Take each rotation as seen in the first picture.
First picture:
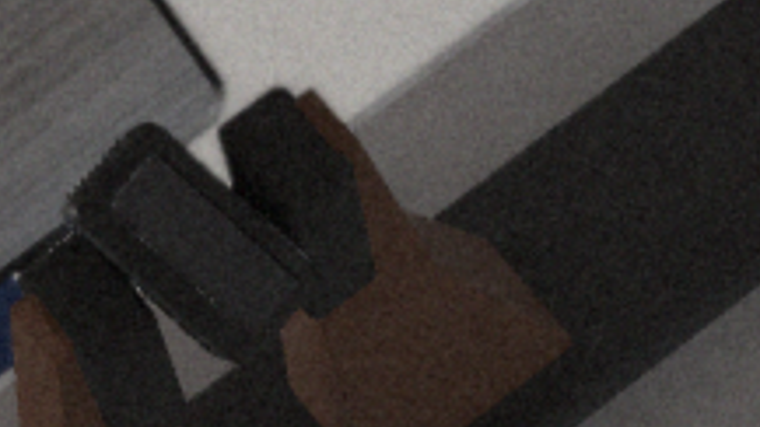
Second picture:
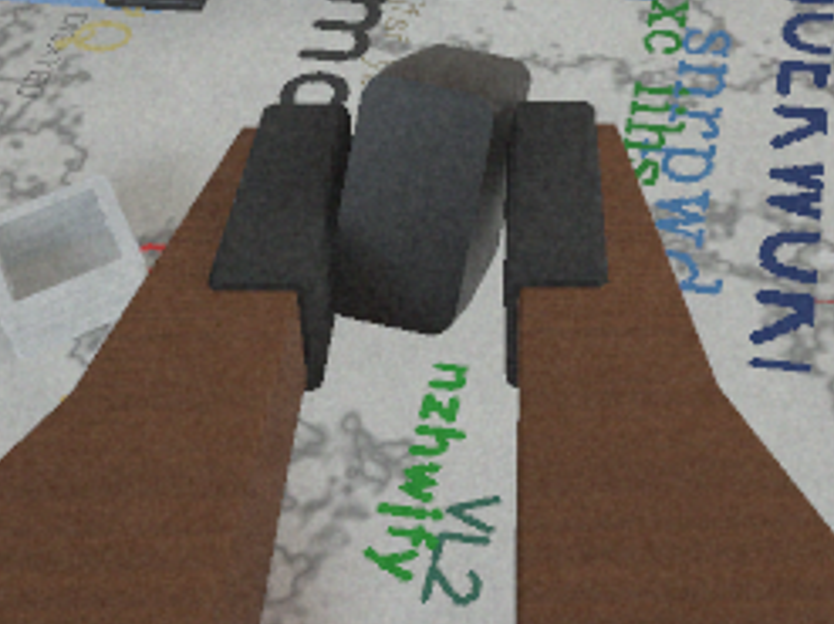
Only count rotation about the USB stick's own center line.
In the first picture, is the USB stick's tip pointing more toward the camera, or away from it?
Toward

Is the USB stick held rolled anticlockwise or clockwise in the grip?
Anticlockwise

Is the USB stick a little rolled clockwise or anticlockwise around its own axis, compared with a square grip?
Anticlockwise
